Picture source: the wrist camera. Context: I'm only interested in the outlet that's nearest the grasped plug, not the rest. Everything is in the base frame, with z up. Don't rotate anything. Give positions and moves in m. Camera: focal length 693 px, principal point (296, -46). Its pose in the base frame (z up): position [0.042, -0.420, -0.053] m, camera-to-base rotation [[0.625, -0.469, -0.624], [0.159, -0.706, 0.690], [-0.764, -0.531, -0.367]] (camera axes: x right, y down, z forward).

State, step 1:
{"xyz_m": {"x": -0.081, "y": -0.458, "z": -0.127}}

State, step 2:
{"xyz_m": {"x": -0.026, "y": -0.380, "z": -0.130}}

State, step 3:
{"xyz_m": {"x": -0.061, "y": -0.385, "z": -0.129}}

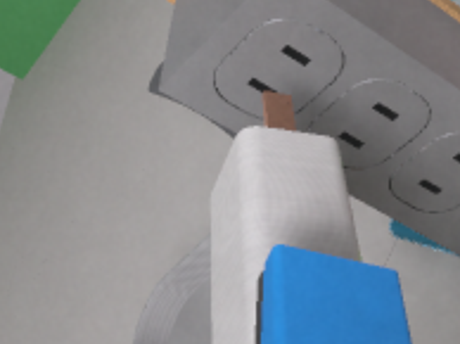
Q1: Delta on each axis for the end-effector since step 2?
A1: {"x": -0.035, "y": -0.005, "z": 0.001}
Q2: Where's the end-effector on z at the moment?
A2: -0.129 m
